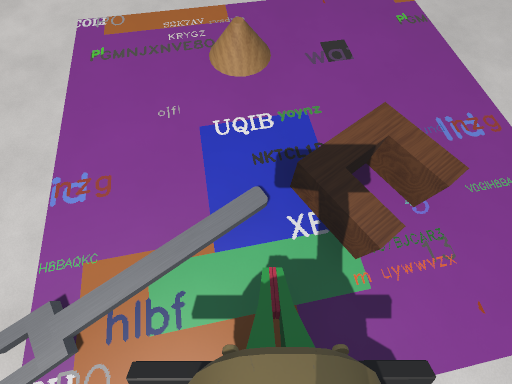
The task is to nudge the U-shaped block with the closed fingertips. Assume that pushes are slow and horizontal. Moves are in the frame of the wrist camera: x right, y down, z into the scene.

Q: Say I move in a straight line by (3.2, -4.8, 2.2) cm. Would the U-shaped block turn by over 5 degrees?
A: Yes.

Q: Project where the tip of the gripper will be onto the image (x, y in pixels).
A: (321, 182)

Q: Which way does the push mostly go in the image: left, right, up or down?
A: up

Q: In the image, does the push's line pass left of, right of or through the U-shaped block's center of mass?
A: Left of it

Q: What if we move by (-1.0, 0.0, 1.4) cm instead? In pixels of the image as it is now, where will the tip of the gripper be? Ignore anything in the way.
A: (253, 262)

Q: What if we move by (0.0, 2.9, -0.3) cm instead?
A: (272, 329)
